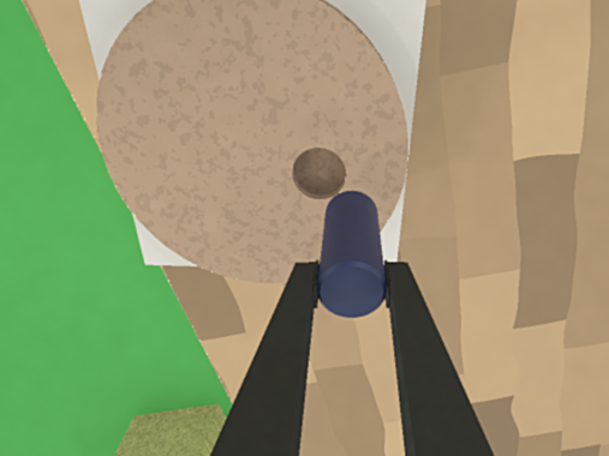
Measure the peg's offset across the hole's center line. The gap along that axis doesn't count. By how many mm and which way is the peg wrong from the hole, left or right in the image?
14.6 mm right
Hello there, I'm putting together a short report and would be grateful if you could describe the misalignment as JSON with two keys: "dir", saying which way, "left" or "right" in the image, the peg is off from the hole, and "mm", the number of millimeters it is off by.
{"dir": "right", "mm": 14.6}
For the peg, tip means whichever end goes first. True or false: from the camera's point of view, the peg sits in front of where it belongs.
False
